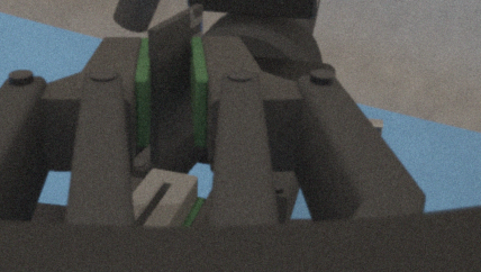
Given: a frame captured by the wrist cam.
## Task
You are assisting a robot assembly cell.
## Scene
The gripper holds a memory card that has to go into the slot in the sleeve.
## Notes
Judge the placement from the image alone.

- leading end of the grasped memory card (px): [177, 142]
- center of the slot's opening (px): [152, 203]
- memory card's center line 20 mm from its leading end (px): [177, 65]
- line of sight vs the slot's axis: 56 deg
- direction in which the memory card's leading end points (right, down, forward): [0.00, 0.96, 0.28]
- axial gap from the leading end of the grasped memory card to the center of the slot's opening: 21.3 mm
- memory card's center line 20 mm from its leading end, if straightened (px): [177, 65]
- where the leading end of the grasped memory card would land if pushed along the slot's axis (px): [177, 213]

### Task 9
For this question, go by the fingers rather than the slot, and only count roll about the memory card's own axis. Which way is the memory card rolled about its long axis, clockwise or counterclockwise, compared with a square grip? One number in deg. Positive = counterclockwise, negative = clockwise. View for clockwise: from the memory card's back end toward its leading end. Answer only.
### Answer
-26

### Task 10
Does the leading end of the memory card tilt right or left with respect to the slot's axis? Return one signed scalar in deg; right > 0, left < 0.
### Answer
0

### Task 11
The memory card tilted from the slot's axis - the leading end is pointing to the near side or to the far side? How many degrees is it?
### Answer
far side, 1 deg

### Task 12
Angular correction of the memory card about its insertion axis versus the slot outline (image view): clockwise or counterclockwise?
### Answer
counterclockwise

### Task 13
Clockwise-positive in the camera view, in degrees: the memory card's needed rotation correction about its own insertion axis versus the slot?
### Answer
-6°

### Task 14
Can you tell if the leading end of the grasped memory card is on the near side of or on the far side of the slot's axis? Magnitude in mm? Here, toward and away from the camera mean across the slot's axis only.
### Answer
near side, 5.1 mm

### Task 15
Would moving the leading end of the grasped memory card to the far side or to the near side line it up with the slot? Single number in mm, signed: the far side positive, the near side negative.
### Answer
5.1

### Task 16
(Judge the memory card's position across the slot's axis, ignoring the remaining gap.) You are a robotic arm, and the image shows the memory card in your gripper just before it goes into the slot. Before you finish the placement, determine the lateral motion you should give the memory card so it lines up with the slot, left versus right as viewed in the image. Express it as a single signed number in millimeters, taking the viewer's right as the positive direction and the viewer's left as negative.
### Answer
-6.6 mm

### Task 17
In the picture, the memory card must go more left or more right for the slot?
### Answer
More left
